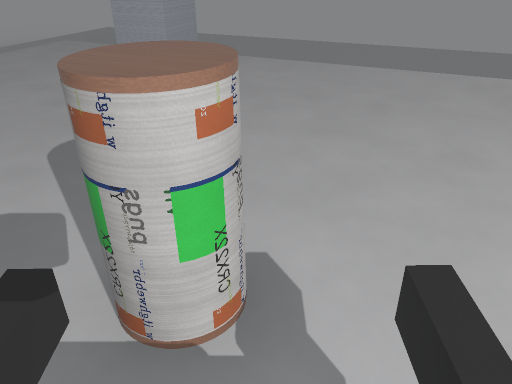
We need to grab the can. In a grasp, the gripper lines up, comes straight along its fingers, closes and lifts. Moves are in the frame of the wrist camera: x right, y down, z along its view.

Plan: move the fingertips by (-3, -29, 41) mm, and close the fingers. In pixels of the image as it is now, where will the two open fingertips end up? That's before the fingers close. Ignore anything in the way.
(100, 199) and (357, 197)

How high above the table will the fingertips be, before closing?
66 mm

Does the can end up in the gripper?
No
